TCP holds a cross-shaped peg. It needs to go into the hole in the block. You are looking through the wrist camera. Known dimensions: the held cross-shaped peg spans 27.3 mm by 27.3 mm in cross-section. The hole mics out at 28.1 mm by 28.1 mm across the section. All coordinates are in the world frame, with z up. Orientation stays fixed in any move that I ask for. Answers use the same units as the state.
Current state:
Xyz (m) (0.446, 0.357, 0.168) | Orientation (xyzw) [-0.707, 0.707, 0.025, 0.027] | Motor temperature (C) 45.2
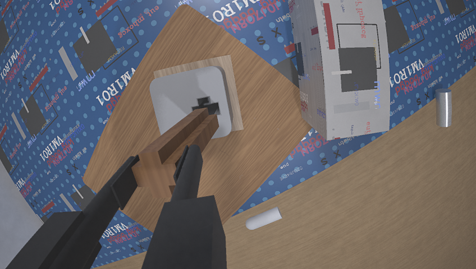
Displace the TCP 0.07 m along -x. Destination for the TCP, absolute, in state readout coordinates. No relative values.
(0.376, 0.357, 0.168)
